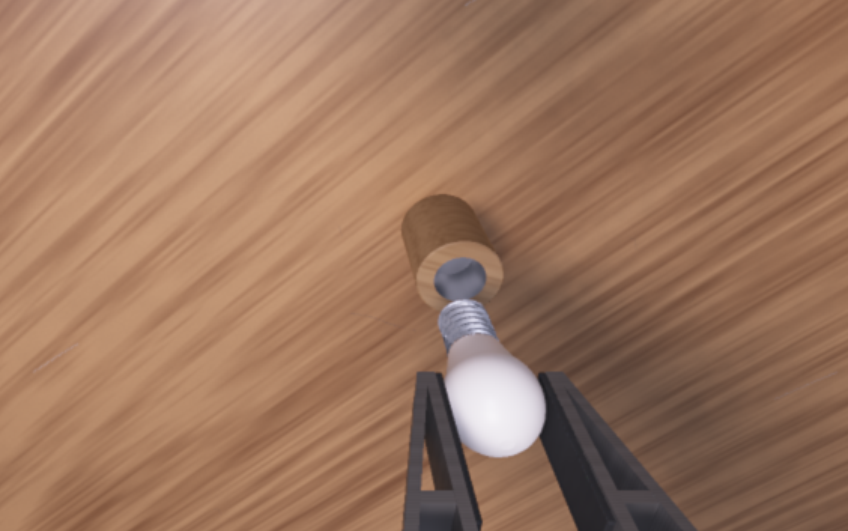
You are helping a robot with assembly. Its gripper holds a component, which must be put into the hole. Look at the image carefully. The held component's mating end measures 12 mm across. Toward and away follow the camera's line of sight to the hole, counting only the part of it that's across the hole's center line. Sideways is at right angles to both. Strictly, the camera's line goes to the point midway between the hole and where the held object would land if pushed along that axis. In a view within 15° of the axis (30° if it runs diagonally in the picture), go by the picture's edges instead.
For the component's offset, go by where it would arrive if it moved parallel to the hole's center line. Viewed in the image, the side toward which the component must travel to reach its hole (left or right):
Right
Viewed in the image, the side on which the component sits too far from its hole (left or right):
Left
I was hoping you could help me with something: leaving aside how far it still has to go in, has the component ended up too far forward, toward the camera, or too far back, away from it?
back
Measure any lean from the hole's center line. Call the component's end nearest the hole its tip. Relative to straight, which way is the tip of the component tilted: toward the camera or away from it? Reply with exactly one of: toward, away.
toward
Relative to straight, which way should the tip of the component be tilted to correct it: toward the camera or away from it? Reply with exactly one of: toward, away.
away
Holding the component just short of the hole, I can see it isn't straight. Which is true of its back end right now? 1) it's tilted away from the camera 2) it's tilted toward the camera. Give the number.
1
